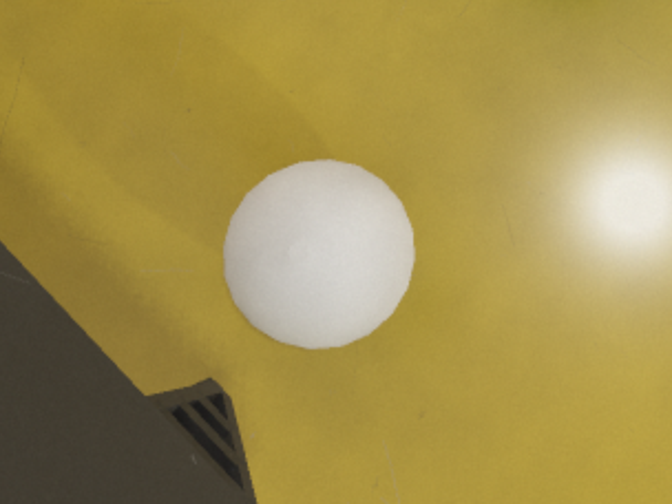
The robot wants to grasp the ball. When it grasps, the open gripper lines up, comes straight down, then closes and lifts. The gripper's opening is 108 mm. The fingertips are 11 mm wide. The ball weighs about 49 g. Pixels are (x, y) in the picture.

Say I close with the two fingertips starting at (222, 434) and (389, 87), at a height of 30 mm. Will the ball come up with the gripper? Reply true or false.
true
